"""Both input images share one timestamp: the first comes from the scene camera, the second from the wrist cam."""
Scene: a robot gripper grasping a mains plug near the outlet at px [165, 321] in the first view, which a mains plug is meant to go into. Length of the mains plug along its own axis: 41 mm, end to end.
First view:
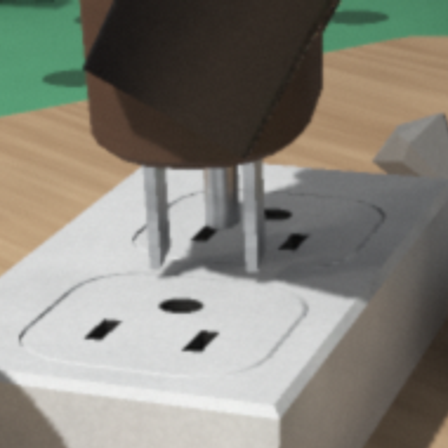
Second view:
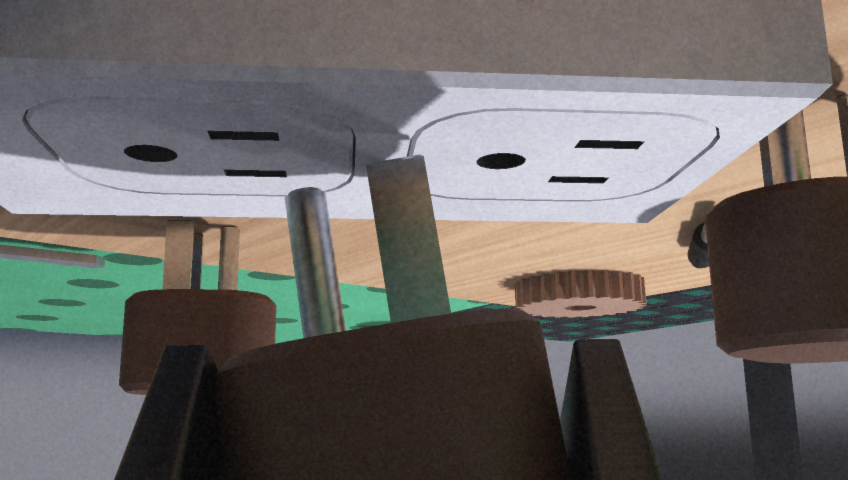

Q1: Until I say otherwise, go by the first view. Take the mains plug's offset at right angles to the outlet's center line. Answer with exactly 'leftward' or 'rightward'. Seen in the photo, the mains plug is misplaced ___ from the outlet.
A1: rightward
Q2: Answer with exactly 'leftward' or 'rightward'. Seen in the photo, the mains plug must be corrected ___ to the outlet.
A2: leftward
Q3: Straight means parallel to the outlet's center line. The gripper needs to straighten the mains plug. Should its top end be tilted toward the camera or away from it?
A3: away
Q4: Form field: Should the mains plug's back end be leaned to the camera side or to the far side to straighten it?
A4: The back end should be leaned 8° to the far side.
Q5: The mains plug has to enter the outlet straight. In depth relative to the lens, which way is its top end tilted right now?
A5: Toward the lens
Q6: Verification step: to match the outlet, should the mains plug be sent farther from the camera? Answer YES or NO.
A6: NO
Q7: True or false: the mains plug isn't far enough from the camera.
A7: False
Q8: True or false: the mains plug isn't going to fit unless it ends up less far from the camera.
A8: True
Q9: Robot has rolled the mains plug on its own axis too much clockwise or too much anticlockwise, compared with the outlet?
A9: anticlockwise
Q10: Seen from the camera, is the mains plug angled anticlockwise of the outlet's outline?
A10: Yes
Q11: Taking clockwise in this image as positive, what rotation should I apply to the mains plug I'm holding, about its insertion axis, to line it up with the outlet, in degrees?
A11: +7°
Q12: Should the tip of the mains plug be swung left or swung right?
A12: It should be swung left.
